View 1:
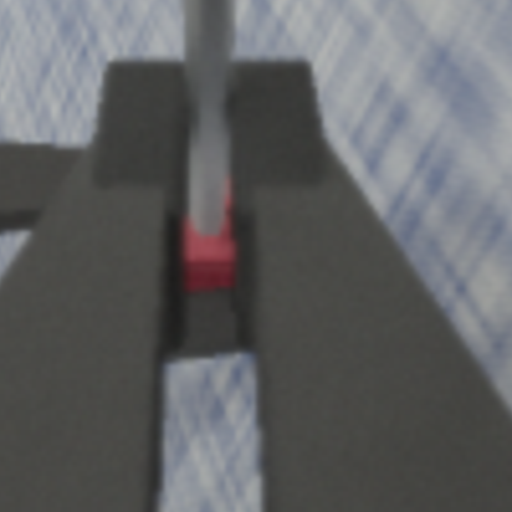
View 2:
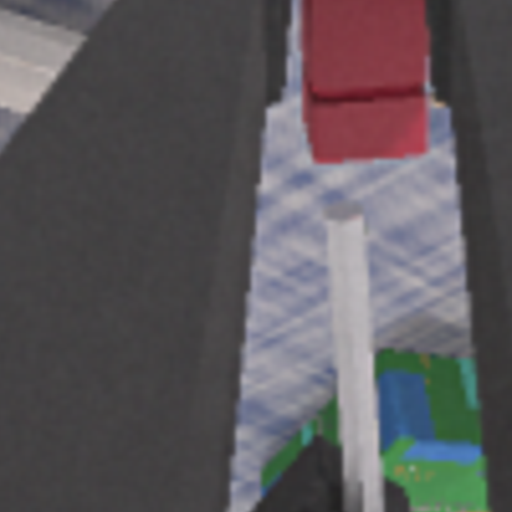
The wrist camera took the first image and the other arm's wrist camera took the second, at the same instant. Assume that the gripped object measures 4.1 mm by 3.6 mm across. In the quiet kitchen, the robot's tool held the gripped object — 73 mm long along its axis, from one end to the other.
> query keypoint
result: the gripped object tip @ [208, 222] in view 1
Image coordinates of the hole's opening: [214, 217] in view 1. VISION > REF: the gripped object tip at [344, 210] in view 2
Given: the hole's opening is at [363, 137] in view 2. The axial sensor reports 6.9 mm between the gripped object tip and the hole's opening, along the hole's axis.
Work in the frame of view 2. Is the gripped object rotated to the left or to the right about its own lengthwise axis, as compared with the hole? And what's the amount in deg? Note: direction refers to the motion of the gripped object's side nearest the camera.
Unclear from this view: somewhere between 7° right and 44° right. A closer look or another angle would help.
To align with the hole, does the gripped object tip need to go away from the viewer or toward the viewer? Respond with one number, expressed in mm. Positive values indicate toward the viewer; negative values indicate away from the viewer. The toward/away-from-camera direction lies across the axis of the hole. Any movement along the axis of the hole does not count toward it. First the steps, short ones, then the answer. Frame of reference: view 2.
View 2: tip at [344, 210], hole at [363, 137]
View 1: tip at [208, 222], hole at [214, 217]
Let g be the gap along the axis, d the offset away from view 2's camera, and s the offset to the right in view 2
s ≈ -2.0 mm
In view 2 it looks 6.7 mm out along the axis: 0.9 g - 0.44 d = 6.7
In view 1 it looks -0.7 mm across the axis (right is positive): 0.99 d - 0.14 s = -0.7
Solving: g = 7.0 mm, d = -1.0 mm
Answer: -1.0
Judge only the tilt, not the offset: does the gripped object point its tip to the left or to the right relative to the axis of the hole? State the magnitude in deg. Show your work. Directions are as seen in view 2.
Tip at [344, 210]
30 mm back along its center line: [363, 482]
If it were straight, that would be at [351, 484]
The difference has a component of 12.0 px to the right
At about 10.04 px/mm, that's 12.0 / 10.04 = 1.2 mm
Its back end leans asin(1.2 / 30) = 2° that way, so its tip points to the left
Answer: 2° left
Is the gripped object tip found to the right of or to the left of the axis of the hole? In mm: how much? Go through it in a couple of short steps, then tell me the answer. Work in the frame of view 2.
Tip at [344, 210], hole at [363, 137]
Gap along the axis ≈ 6.9 mm
Pushed straight in, it lands at [343, 142]
Its miss has a component of 20.7 px to the left
Scale that way ≈ 10.63 px/mm
Offset = 20.7 / 10.63 = 1.9 mm
Answer: 1.9 mm left
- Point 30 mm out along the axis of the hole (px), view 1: [214, 156]
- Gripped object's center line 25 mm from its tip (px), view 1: [208, 161]
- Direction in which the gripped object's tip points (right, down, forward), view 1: [0.00, 0.36, 0.93]
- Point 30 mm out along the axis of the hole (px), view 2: [369, 416]
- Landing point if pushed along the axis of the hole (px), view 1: [208, 233]
